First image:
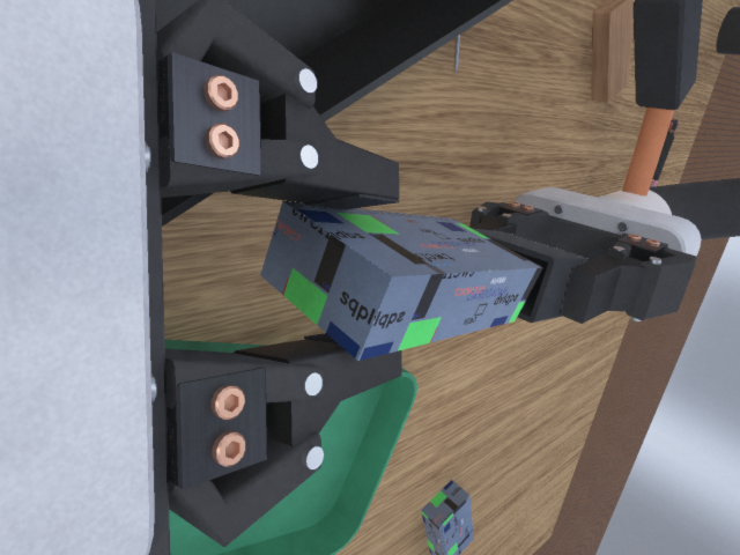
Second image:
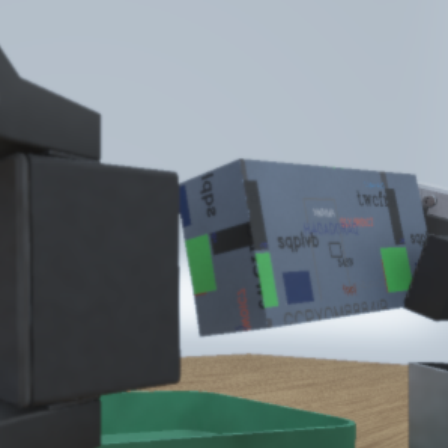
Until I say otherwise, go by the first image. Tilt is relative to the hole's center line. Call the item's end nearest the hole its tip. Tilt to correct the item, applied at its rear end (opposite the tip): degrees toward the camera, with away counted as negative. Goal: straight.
-2°

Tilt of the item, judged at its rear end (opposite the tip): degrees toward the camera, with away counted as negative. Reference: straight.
2°

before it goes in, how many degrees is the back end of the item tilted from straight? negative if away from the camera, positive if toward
+2°

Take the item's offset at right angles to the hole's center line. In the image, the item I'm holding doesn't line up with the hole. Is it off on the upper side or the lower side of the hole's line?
upper

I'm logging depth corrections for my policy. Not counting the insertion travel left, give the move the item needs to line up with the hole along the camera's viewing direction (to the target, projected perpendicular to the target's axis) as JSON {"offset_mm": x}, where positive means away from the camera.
{"offset_mm": 7.0}

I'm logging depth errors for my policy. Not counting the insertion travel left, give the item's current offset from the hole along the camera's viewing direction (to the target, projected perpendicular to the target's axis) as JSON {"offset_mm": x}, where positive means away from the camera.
{"offset_mm": -7.0}

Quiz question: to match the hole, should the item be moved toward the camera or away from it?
Away from it

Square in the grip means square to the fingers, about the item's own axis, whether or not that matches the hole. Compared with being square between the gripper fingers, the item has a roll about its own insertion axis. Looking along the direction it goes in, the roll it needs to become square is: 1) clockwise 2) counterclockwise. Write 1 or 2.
2

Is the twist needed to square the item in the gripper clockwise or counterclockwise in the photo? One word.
counterclockwise

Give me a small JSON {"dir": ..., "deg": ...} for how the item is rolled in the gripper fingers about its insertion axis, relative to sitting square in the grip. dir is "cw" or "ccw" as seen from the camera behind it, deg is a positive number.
{"dir": "cw", "deg": 29}

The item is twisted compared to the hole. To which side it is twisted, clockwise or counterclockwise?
Clockwise

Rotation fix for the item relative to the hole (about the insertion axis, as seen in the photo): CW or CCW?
CCW

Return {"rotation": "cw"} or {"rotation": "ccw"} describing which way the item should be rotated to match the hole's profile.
{"rotation": "ccw"}
